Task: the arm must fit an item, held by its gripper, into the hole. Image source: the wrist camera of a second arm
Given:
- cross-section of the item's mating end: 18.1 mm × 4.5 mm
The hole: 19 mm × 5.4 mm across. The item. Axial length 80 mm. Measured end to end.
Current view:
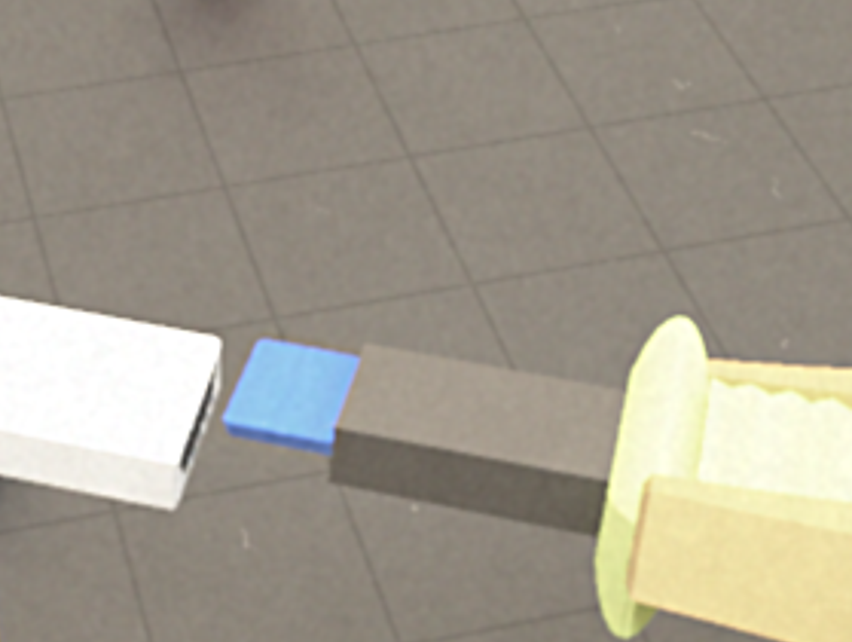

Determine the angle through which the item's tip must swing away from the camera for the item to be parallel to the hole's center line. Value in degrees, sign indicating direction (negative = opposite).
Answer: -2

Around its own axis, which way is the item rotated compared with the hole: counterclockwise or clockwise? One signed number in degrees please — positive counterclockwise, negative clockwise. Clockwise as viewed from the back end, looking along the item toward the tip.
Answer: -9

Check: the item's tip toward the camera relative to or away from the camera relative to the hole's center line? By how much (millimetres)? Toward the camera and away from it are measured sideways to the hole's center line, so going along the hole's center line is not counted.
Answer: Can't tell exactly from this view: somewhere between 11 mm toward and 1 mm toward. I'd look again from closer, or from another side.

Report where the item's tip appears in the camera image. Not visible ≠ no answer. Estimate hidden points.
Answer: (241, 391)

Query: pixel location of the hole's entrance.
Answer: (198, 423)

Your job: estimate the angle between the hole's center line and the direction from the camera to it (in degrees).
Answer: 80 deg

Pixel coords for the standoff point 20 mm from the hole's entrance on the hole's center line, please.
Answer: (344, 452)

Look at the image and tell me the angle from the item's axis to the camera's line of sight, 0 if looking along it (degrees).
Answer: 79 deg

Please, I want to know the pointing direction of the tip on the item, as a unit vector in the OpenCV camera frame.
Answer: [-0.96, -0.19, 0.21]

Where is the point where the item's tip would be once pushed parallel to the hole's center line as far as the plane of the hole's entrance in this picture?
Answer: (197, 383)

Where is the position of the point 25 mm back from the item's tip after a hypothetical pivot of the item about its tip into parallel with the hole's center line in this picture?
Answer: (431, 427)
